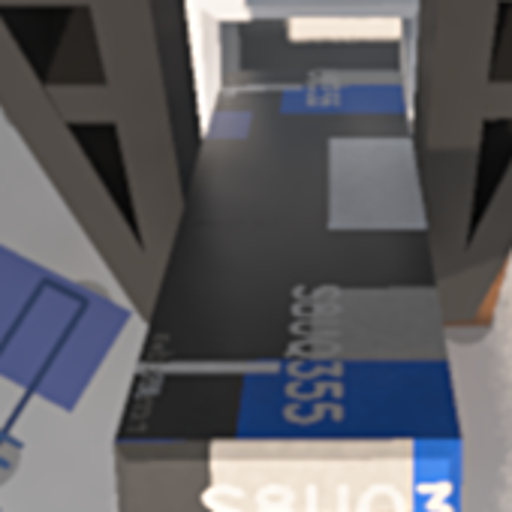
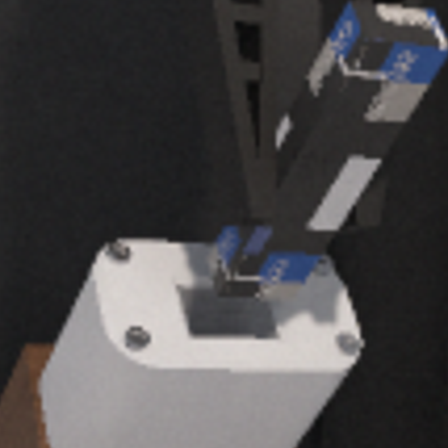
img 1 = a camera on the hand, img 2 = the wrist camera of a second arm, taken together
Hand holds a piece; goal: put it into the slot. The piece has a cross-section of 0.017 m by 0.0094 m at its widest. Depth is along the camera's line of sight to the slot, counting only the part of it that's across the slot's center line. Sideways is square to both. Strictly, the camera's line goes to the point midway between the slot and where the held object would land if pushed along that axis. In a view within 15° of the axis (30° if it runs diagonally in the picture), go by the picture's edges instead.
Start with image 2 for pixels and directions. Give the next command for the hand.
It's lined up and straight, so slide it straight in.
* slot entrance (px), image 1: (315,81)
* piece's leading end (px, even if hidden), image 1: (312,115)
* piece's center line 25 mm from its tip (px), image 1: (307,202)
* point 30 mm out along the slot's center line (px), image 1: (309,173)
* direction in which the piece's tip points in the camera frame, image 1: [0.00, -0.37, 0.93]
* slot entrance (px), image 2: (231,307)
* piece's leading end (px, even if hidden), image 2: (248,281)
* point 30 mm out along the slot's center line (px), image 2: (285,215)
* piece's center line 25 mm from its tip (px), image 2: (295,201)
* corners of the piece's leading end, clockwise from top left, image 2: (209,263), (278,267), (288,299), (218,296)
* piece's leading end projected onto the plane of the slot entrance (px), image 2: (231,310)
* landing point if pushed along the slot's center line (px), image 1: (314,89)
